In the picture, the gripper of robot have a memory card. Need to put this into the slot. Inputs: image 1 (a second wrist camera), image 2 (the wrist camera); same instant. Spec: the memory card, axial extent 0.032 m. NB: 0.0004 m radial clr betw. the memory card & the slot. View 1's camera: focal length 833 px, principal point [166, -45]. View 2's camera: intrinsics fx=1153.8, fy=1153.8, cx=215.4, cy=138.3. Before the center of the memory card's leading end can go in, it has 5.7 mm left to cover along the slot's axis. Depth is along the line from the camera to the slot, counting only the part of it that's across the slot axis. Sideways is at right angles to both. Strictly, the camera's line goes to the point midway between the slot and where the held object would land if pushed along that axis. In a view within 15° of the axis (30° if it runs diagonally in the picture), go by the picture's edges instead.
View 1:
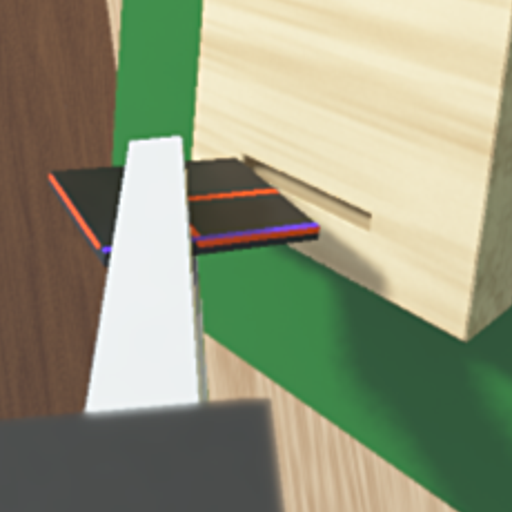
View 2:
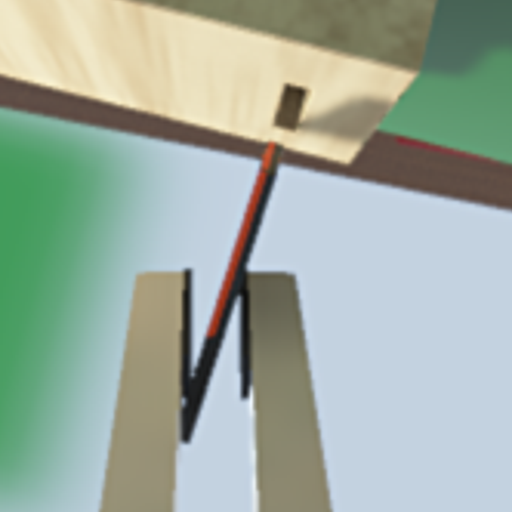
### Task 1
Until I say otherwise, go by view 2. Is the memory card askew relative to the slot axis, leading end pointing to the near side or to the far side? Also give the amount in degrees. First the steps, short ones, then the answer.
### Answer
If it were straight, the memory card would be seen about 80° from end-on
It's seen about 99° from end-on
Its tail end leans 99 - 80 = 19° to the far side, so its leading end points to the near side
Final answer: near side, 19°
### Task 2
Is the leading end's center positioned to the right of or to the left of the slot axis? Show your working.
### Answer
Leading end at [272, 156], slot at [291, 110]
Gap along the axis ≈ 5.7 mm
Pushed straight in, it lands at [284, 110]
Its miss has a component of 6.8 px left
Scale that way ≈ 8.52 px/mm
Offset = 6.8 / 8.52 = 0.8 mm
Final answer: left
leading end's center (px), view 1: [275, 194]
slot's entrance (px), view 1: [301, 191]
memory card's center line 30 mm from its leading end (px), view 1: [88, 213]
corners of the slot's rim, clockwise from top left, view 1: [243, 154], [370, 214], [368, 233], [241, 171]
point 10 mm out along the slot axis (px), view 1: [259, 209]
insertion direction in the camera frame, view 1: [0.73, -0.08, 0.68]
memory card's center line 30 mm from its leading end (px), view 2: [197, 389]
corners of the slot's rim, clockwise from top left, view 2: [285, 83], [312, 90], [295, 132], [273, 127]
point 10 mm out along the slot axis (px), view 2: [270, 192]
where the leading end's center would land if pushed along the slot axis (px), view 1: [298, 184]
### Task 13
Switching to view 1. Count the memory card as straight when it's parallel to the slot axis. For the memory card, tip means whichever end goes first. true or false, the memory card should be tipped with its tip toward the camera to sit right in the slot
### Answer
false
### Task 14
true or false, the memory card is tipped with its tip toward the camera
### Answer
true
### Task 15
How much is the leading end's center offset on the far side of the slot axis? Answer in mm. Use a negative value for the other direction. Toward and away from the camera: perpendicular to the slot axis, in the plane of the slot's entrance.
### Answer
0.1
